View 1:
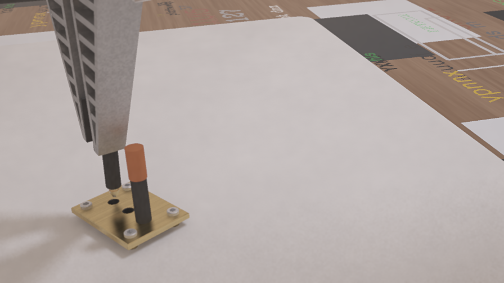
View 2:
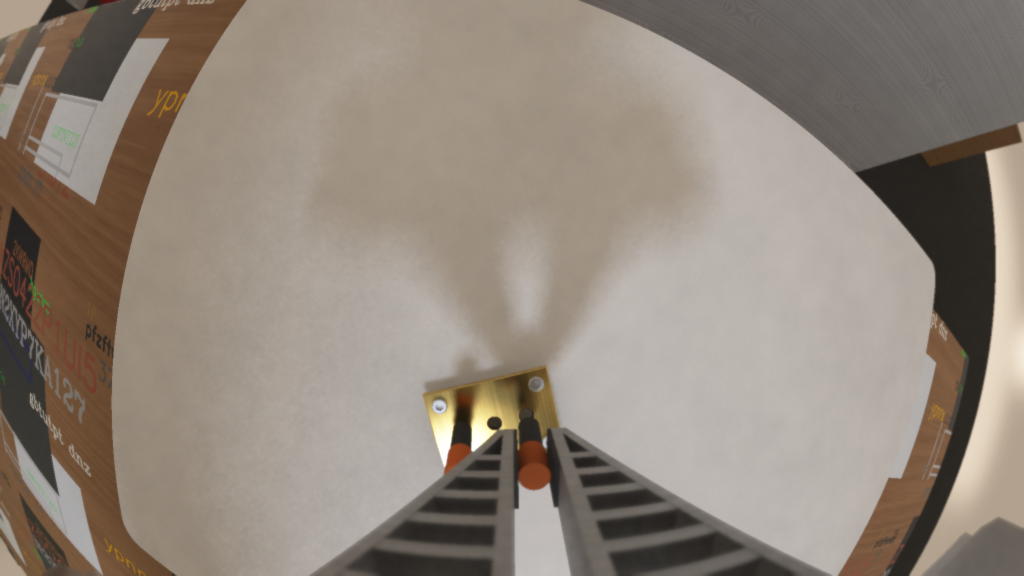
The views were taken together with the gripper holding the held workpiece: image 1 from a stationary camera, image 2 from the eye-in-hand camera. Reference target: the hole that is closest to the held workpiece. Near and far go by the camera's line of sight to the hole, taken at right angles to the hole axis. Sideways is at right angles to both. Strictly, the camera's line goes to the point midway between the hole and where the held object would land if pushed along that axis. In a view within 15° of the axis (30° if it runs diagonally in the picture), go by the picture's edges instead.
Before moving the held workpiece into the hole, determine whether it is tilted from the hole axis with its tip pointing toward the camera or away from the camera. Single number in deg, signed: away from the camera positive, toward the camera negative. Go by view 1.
5

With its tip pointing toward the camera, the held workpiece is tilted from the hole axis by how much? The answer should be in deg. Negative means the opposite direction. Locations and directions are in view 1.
-5

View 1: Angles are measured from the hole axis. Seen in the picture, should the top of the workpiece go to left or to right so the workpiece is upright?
left

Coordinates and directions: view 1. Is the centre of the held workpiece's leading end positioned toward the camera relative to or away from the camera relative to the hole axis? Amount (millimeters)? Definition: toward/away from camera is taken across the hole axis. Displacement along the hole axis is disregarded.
away, 0.6 mm

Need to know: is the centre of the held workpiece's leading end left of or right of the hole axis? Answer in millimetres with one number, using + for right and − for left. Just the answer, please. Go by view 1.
1.0
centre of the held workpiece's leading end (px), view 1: x=114, y=195
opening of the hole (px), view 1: x=113, y=201
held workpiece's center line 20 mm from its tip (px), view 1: x=111, y=161
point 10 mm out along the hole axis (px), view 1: x=110, y=184
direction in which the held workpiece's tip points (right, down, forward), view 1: [-0.02, 0.87, 0.50]
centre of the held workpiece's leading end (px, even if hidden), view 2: x=528, y=420
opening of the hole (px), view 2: x=526, y=415
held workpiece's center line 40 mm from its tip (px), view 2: x=533, y=469
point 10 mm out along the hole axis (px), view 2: x=530, y=424
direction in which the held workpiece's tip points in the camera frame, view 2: [0.00, 0.00, 1.00]
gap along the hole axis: 2.8 mm
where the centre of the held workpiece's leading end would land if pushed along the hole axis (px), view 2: x=527, y=418
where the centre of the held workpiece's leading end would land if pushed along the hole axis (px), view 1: x=115, y=200
